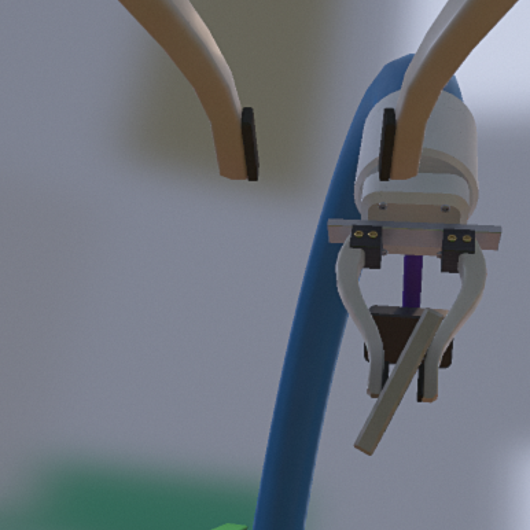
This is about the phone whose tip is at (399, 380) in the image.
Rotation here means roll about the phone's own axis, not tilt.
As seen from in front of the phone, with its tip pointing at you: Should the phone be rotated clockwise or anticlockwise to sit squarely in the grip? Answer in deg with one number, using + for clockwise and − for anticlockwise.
-24
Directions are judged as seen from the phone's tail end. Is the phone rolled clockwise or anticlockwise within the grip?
Anticlockwise
